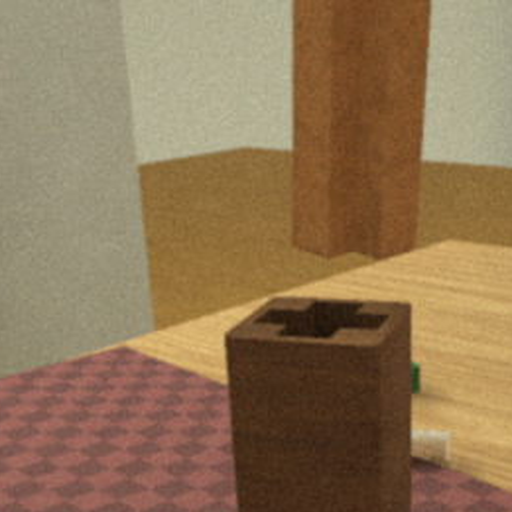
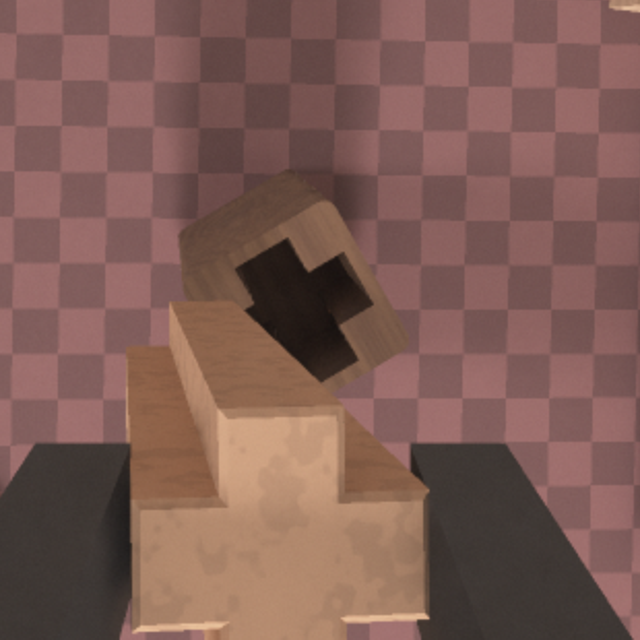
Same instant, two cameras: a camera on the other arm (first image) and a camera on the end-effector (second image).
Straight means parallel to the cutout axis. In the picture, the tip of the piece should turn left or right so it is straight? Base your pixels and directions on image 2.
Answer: right
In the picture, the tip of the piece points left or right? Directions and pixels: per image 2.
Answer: left
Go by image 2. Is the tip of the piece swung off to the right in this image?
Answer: No.
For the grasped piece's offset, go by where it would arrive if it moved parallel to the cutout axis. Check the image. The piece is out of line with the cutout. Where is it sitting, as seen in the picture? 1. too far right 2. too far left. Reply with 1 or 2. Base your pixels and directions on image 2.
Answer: 2
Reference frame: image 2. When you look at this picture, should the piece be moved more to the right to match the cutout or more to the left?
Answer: right
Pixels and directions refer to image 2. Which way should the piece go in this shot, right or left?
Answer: It should go right.
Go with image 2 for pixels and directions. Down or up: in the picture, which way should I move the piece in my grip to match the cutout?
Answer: up
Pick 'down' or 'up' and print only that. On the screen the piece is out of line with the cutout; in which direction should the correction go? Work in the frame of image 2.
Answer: up
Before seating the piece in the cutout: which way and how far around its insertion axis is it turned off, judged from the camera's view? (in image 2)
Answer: clockwise 30°
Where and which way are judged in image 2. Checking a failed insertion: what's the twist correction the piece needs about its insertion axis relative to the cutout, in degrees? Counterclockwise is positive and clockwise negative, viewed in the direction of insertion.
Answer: 30°
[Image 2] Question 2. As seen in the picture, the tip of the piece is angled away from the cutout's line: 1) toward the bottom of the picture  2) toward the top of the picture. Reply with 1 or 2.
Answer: 1
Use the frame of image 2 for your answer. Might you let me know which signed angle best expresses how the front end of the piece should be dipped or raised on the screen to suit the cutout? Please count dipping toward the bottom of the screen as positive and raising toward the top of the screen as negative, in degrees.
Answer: -6°
